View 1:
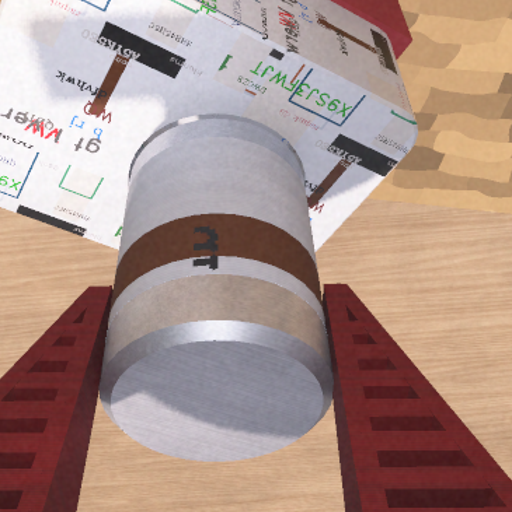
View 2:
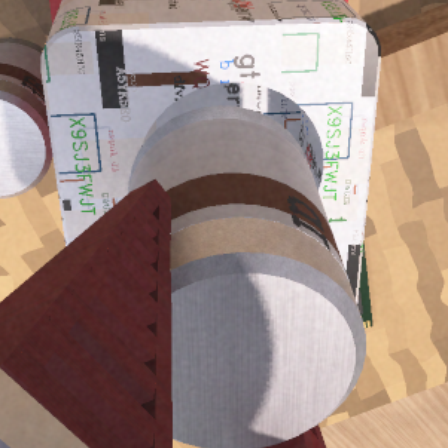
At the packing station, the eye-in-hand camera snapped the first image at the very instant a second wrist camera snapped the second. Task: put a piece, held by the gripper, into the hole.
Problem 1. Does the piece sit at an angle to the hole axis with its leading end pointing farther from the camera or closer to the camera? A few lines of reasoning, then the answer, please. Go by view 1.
Leading end at (217, 186)
50 mm back along its center line: (217, 378)
If it were straight, that would be at (213, 385)
The difference has a component of 6.7 px closer to the camera
At about 3.42 px/mm, that's 6.7 / 3.42 = 2.0 mm
Its rear end leans asin(2.0 / 50) = 2° that way, so its leading end points farther from the camera
=> Farther
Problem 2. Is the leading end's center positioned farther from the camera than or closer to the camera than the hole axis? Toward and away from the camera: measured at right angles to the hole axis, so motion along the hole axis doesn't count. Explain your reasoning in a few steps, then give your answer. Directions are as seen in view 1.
View 1: leading end at (217, 186), hole at (217, 186)
View 2: leading end at (220, 186), hole at (232, 171)
Let g be the gap along the axis, d the offset away from view 1's camera, and s the offset to the right in view 1
s ≈ 0.0 mm
In view 1 it looks -0.1 mm out along the axis: 0.66 g + 0.75 d = -0.1
In view 2 it looks -3.1 mm across the axis (right is positive): 0.96 d - 0.28 s = -3.1
Solving: g = 3.5 mm, d = -3.2 mm
=> Closer
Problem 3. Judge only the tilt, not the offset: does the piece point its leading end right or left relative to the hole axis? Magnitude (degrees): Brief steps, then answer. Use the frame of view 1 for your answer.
Leading end at (217, 186)
50 mm back along its center line: (217, 378)
If it were straight, that would be at (213, 385)
The difference has a component of 4.2 px right
At about 6.11 px/mm, that's 4.2 / 6.11 = 0.7 mm
Its rear end leans asin(0.7 / 50) = 1° that way, so its leading end points left
=> Left, 1 degree
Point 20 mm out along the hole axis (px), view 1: (215, 251)
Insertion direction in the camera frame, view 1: [-0.01, -0.70, 0.71]
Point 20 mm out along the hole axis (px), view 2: (243, 218)
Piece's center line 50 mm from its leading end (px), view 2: (237, 343)
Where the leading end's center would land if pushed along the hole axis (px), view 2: (218, 178)
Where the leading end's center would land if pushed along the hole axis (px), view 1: (217, 175)
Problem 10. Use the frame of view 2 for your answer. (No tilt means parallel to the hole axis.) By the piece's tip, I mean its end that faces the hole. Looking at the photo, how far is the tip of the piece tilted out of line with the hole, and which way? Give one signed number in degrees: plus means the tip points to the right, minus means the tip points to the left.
2°
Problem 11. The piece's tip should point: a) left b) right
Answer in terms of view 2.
a
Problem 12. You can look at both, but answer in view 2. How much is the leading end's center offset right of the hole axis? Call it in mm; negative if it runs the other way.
-3.0
